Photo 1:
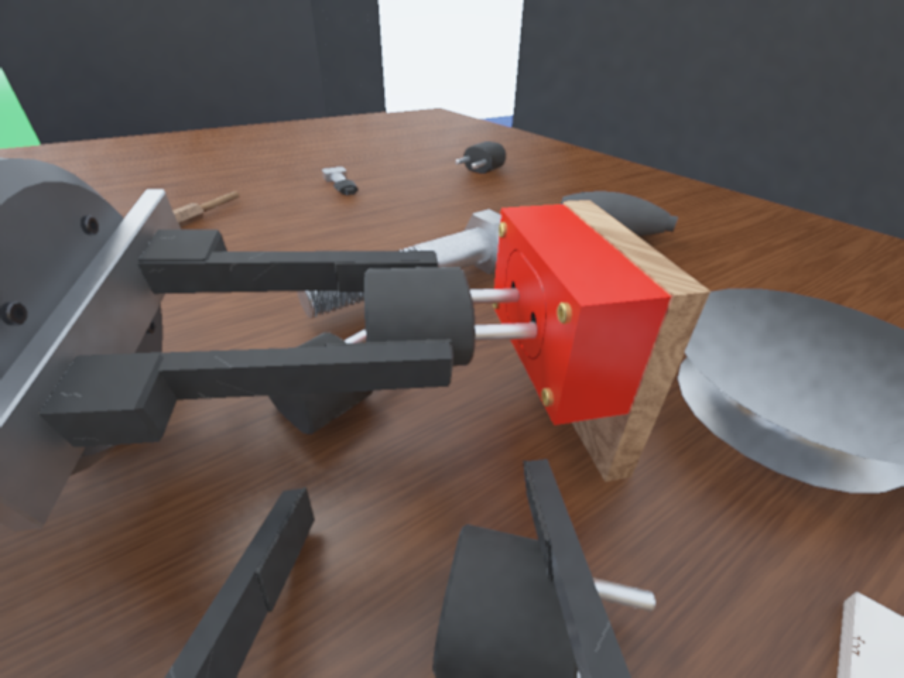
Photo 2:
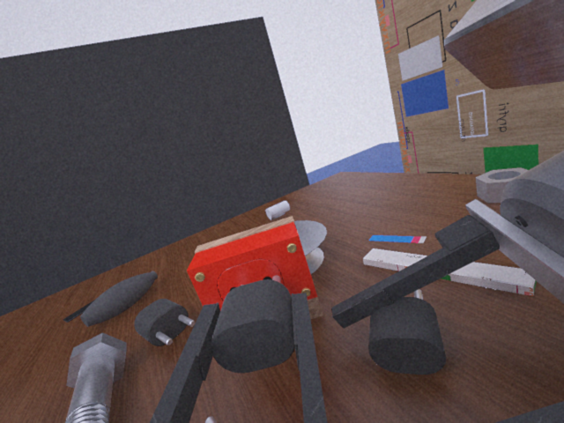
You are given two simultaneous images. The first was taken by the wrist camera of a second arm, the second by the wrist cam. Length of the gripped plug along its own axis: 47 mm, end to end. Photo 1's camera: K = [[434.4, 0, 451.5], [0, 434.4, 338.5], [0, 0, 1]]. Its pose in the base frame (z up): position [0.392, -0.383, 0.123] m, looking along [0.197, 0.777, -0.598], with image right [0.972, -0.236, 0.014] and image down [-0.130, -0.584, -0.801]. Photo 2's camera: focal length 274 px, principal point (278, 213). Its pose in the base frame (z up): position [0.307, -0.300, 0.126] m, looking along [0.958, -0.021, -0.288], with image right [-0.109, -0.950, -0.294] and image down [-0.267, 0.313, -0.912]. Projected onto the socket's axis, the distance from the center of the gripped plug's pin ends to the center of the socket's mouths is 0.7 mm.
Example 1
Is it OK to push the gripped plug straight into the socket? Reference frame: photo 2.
Not yet. Swing the gripped plug's rear end 4 degrees to the right, pivoting on its leading end. Move the gripped plug 4.8 mm to the left and 2.0 mm away from the viewer. Then slide it straight in.
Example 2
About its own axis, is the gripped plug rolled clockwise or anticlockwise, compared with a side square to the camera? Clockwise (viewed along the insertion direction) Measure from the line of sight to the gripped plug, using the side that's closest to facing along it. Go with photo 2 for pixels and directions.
anticlockwise
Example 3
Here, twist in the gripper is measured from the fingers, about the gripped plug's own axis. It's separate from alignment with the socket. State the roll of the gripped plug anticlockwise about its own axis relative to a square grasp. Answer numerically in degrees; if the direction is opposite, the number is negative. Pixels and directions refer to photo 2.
+8
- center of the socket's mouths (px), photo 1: (522, 303)
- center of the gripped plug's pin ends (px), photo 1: (526, 312)
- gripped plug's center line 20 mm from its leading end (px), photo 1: (461, 314)
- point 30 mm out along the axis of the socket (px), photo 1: (427, 313)
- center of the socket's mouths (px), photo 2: (250, 285)
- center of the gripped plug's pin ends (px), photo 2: (259, 283)
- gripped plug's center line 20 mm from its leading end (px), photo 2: (257, 304)
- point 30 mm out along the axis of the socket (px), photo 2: (249, 321)
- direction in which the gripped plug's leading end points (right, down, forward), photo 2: [-0.01, -0.27, 0.96]
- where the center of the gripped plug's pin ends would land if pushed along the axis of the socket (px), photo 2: (259, 282)
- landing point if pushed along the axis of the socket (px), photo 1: (528, 311)
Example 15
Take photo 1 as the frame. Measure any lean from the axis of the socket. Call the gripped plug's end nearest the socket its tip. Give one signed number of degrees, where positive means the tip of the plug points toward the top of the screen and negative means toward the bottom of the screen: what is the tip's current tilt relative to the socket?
-3
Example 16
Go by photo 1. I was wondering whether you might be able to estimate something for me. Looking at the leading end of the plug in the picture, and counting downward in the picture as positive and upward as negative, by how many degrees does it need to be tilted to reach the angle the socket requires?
-3°
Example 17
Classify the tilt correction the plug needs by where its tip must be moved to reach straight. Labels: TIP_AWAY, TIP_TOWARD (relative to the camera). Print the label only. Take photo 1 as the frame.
TIP_AWAY
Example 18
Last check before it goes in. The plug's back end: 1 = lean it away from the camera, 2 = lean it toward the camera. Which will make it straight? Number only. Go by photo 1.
2
